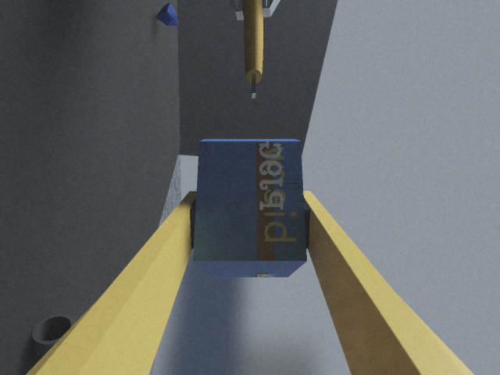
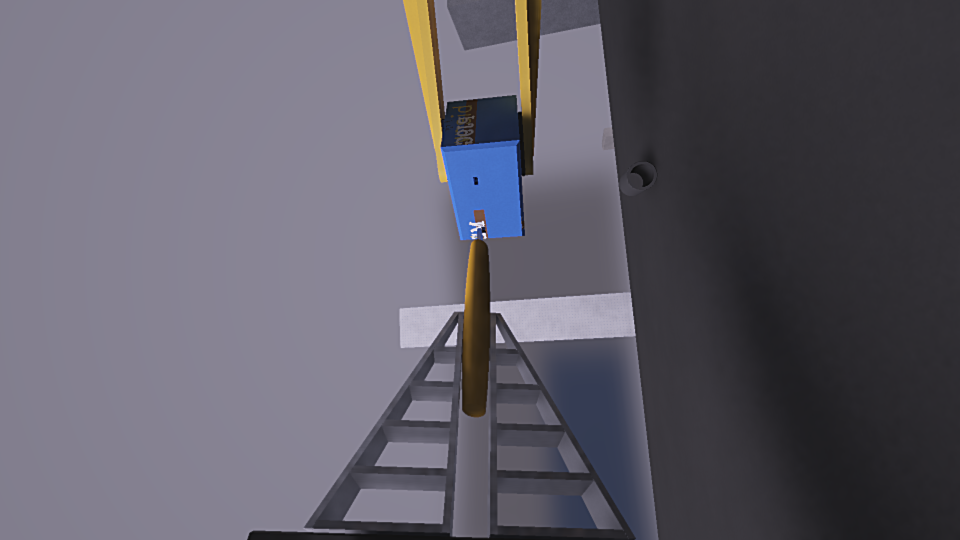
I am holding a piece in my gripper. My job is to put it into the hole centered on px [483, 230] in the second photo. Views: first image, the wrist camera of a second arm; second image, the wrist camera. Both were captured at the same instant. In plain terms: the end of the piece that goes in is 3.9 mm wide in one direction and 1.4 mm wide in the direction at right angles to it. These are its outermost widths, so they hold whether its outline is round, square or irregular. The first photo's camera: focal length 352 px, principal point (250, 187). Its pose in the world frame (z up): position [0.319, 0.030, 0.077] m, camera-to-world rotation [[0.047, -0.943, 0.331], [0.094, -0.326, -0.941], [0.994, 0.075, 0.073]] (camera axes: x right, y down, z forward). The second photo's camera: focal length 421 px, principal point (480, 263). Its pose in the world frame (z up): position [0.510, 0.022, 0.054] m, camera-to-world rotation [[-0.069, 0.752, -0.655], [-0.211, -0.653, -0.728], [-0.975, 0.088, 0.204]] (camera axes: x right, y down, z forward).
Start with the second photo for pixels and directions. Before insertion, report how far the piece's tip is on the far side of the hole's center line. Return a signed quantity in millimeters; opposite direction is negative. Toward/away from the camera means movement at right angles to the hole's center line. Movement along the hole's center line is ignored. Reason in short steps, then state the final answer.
The second photo: tip at (480, 231), hole at (483, 230)
The first photo: tip at (253, 95), hole at (258, 185)
Let g be the gap along the axis, d the offset away from the second photo's camera, and s the offset to the right in the second photo
s ≈ -1.5 mm
In the second photo it looks 0.6 mm out along the axis: 0.69 g + 0.72 d = 0.6
In the first photo it looks 34.6 mm out along the axis: 0.94 g - 0.33 d - 0.04 s = 34.6
Solving: g = 27.7 mm, d = -25.7 mm
So: -25.7
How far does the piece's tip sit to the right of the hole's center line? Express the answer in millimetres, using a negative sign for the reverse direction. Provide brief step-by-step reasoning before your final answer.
Tip at (480, 231), hole at (483, 230)
Gap along the axis ≈ 27.6 mm
Pushed straight in, it lands at (481, 185)
Its miss has a component of 3.4 px left
Scale that way ≈ 2.25 px/mm
Offset = 3.4 / 2.25 = 1.5 mm
So: -1.5
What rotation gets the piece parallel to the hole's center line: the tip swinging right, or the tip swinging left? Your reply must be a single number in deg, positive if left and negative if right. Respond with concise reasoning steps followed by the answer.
Tip at (480, 231)
50 mm back along its center line: (476, 348)
If it were straight, that would be at (476, 348)
The difference has a component of 0.0 px left
At about 3.35 px/mm, that's 0.0 / 3.35 = 0.0 mm
Its rear end leans asin(0.0 / 50) = 0° that way
So: 0
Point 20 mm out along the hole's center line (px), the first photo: (257, 143)
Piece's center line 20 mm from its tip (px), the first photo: (253, 53)
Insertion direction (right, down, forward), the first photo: [0.00, 0.95, -0.33]
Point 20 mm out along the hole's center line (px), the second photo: (482, 262)
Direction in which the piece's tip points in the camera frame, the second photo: [0.02, -0.75, 0.66]
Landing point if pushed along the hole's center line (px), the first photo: (254, 161)
